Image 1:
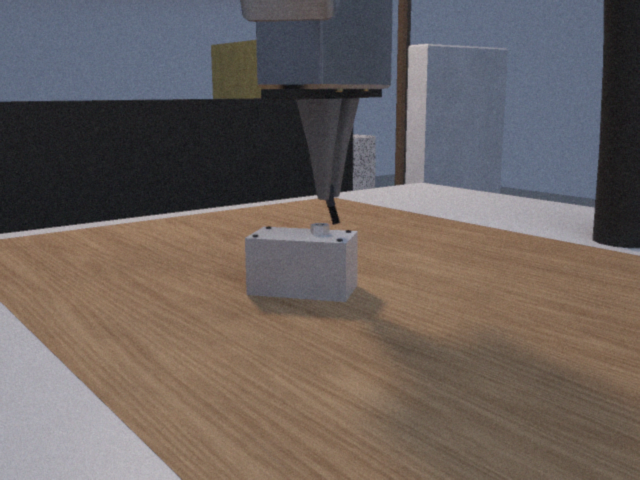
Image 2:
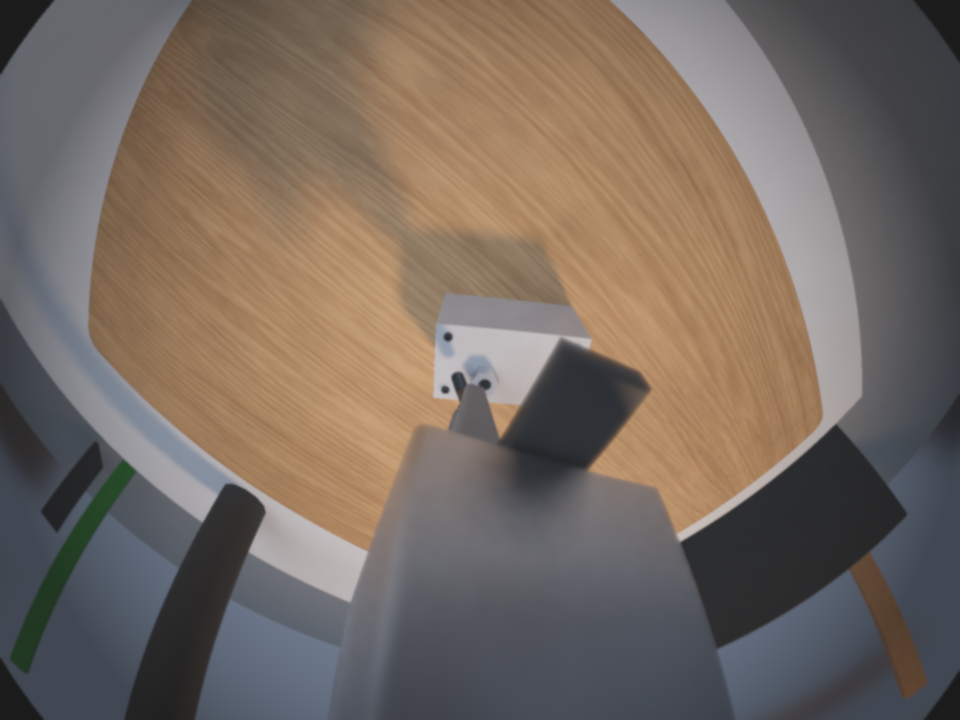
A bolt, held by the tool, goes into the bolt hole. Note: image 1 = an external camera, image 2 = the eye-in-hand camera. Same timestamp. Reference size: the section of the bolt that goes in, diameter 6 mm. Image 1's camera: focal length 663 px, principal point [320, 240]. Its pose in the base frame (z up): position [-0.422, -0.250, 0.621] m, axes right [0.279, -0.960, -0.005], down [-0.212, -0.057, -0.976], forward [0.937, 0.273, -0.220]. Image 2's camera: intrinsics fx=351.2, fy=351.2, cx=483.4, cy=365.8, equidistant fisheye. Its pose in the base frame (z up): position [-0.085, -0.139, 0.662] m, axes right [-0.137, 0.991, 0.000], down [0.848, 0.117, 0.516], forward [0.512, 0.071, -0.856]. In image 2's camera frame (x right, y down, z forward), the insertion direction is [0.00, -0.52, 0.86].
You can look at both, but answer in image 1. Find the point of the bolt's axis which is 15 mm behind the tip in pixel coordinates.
[330, 202]

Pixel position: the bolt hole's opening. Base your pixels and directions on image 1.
[320, 224]

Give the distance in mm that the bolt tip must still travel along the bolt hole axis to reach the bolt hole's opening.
1.9 mm

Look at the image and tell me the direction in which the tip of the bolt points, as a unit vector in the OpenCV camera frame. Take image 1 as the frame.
[0.27, 0.96, 0.12]

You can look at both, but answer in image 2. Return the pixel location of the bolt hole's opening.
[484, 384]

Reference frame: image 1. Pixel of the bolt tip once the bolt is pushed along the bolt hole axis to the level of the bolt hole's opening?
[336, 226]

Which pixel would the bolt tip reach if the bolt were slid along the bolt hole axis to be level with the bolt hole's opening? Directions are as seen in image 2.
[457, 374]

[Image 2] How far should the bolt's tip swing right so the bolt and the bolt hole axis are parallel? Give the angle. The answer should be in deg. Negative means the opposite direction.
16.3

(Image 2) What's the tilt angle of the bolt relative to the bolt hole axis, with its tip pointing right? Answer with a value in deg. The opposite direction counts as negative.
-16.3

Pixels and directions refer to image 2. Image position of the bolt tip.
[457, 376]

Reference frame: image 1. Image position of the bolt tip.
[336, 223]

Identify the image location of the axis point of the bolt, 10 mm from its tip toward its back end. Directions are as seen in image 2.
[462, 390]

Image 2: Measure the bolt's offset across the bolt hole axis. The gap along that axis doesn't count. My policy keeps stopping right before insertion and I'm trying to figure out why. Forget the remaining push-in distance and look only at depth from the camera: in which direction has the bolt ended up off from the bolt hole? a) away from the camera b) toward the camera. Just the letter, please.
b

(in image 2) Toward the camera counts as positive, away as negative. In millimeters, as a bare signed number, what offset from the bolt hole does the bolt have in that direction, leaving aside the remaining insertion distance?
4.8

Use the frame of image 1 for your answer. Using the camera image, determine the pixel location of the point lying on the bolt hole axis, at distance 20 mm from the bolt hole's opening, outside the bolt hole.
[320, 195]

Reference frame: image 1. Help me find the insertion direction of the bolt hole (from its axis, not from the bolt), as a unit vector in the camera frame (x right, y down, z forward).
[0.00, 0.98, 0.22]

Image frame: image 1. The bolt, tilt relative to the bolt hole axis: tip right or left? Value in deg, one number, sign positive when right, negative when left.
15.6

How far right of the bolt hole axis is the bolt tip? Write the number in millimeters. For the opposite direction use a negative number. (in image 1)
11.0

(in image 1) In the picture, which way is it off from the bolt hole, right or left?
right
